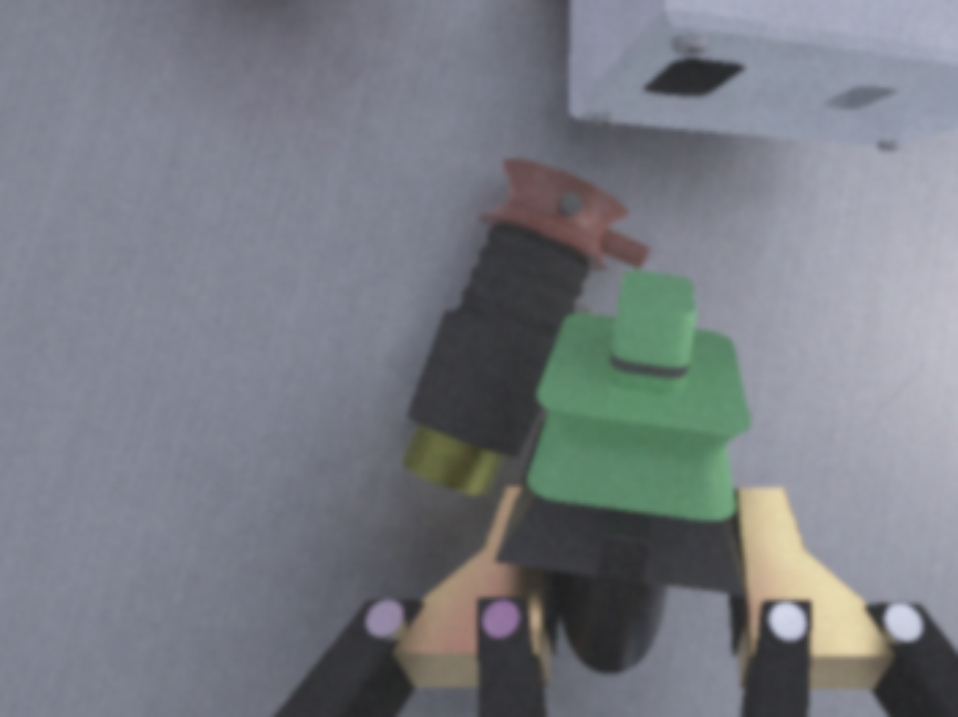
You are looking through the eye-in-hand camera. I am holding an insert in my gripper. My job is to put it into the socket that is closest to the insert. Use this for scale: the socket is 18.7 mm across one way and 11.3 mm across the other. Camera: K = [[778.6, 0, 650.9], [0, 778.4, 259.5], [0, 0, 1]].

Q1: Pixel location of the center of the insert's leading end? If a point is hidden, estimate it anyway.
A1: (658, 289)
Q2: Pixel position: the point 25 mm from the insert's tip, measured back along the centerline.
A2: (635, 444)
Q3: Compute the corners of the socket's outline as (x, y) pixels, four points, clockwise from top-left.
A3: (637, 92), (678, 55), (753, 64), (702, 99)
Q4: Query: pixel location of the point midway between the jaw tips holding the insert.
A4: (645, 510)
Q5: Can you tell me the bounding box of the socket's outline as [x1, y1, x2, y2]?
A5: [637, 55, 753, 99]
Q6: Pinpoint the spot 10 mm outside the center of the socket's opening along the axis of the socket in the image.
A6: (691, 144)
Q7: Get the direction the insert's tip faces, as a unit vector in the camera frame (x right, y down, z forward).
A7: [0.14, -0.95, -0.27]
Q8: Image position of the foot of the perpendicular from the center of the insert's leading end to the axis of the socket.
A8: (690, 290)
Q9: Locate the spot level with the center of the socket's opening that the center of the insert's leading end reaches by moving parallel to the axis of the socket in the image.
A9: (660, 72)
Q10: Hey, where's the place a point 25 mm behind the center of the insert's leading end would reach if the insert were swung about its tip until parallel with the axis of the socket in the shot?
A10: (657, 466)
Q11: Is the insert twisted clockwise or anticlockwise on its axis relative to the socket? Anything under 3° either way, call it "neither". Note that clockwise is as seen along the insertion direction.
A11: anticlockwise
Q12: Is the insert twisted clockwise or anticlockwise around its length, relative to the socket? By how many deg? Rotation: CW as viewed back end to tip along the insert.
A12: 19° anticlockwise
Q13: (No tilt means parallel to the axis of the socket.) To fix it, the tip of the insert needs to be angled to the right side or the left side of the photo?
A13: It needs to be angled to the left side.
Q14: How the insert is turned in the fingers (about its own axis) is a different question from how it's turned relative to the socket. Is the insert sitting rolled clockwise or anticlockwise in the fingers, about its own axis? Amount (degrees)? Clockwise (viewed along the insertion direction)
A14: 1° anticlockwise
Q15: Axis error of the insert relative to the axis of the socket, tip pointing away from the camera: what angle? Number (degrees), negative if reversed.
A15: -20
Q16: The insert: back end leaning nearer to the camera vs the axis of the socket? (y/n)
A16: no
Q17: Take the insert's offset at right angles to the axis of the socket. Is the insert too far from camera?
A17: No
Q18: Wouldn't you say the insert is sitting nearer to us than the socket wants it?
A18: Yes
